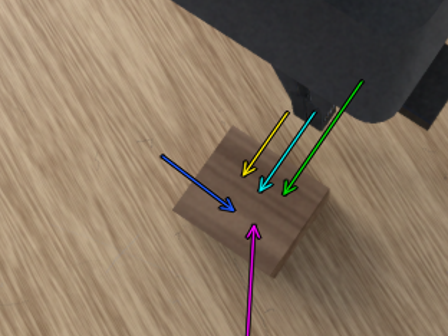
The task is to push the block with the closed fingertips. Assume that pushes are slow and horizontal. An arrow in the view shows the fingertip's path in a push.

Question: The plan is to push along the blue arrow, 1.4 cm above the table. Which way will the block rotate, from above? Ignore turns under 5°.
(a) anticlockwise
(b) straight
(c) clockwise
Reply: a
